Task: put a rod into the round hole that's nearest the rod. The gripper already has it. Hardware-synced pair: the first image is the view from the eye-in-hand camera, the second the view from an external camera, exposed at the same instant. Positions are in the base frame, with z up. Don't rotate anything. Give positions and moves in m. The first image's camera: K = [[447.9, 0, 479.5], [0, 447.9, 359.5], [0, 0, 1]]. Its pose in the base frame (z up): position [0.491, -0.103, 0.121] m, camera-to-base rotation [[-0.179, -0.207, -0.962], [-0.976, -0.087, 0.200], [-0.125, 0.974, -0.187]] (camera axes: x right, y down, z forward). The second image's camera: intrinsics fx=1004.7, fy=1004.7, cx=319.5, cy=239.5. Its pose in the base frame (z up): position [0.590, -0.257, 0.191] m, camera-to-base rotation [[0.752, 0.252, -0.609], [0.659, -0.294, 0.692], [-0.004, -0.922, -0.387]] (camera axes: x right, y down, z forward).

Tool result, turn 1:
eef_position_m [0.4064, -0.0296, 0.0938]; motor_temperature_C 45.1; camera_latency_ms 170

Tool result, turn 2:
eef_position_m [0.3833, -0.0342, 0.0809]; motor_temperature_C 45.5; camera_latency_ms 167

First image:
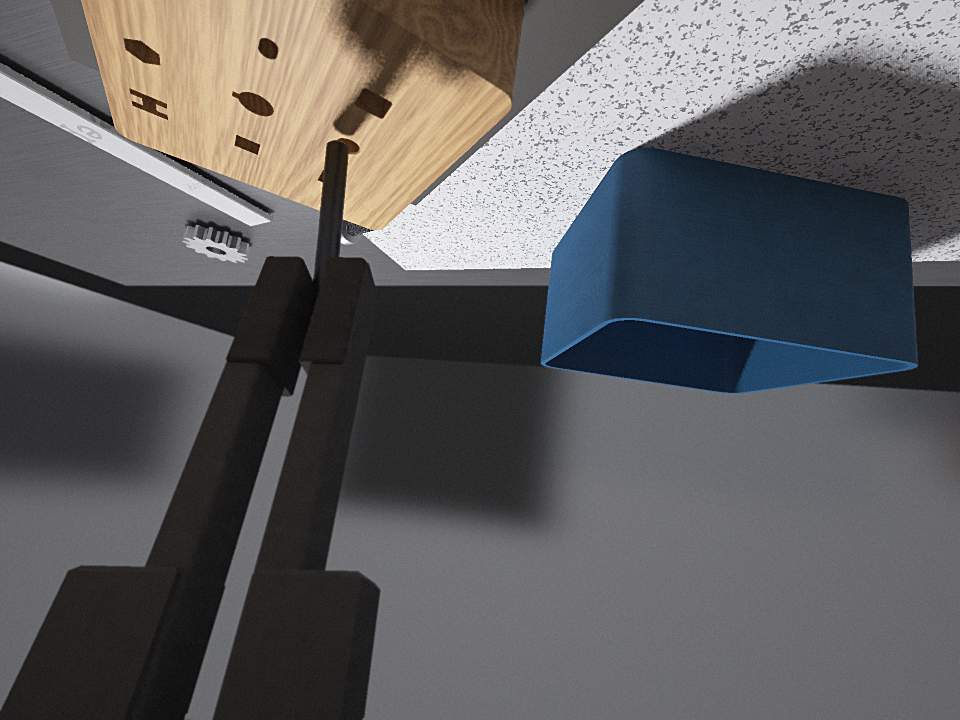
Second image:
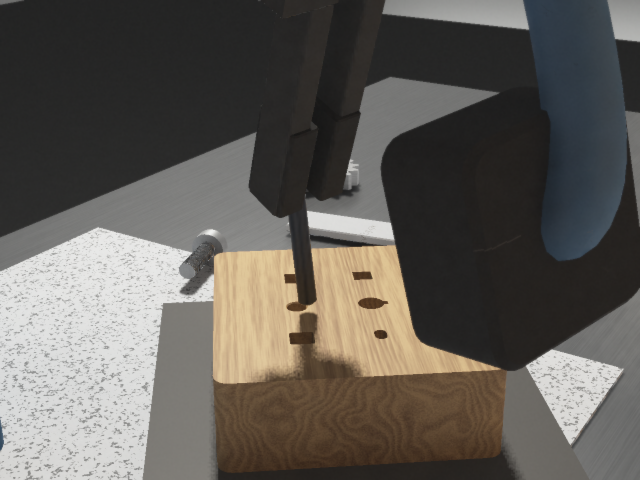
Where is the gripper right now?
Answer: [0.3833, -0.0342, 0.0809]
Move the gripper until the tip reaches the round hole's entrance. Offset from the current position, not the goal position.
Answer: [-0.0053, 0.0002, -0.0033]
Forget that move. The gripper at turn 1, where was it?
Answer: [0.4064, -0.0296, 0.0938]
